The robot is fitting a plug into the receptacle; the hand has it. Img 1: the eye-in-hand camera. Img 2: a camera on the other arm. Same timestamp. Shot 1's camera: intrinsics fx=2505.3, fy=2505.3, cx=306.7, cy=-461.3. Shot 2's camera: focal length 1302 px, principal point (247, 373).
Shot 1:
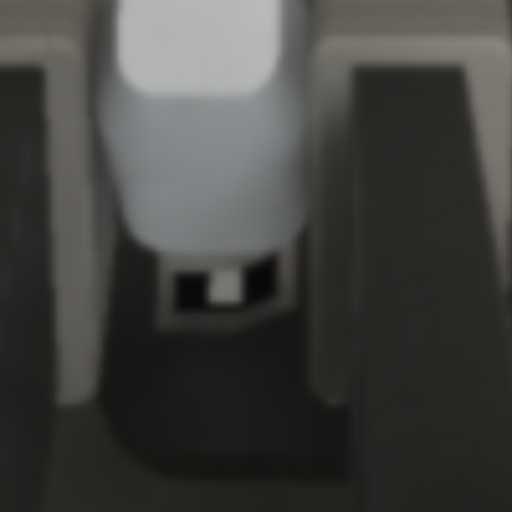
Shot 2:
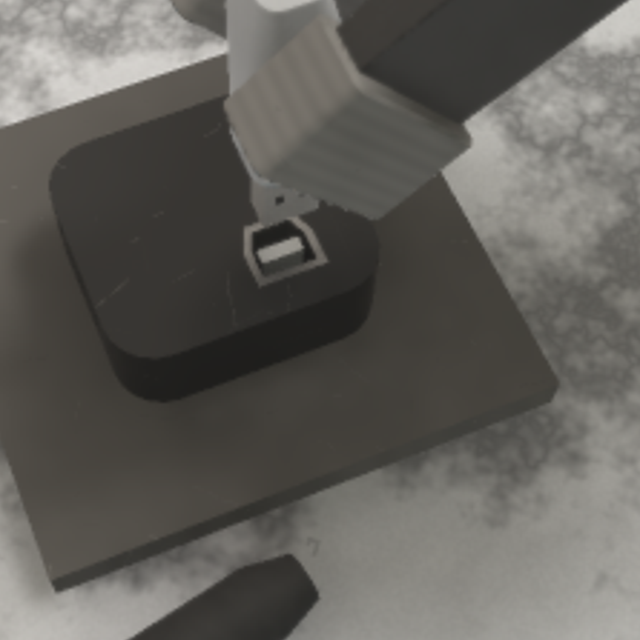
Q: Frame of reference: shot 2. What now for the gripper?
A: It's lined up and straight, so slide it straight in.

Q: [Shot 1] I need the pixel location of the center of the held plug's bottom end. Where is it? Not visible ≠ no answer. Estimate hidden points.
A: (222, 213)

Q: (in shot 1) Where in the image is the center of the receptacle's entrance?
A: (226, 255)

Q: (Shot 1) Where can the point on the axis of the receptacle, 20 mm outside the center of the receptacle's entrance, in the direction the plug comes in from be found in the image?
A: (219, 188)

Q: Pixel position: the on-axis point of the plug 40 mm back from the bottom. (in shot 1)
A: (200, 41)

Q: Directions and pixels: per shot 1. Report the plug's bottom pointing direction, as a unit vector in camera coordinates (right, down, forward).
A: [0.00, 0.47, 0.88]

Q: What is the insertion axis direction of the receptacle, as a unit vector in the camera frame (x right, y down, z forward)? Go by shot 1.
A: [-0.01, 0.47, 0.88]

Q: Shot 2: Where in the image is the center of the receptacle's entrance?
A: (280, 246)

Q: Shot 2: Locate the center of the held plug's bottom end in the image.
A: (280, 197)

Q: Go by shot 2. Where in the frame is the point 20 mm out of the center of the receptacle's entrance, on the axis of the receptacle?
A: (281, 168)

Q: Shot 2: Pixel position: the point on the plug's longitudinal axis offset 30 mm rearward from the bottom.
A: (282, 55)

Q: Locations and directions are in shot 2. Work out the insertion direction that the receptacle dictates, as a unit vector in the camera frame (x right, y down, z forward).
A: [0.02, 0.43, 0.90]

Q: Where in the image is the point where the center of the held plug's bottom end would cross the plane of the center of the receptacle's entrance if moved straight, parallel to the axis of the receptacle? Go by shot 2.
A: (280, 247)

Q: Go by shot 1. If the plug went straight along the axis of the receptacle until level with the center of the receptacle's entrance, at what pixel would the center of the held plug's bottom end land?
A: (226, 255)
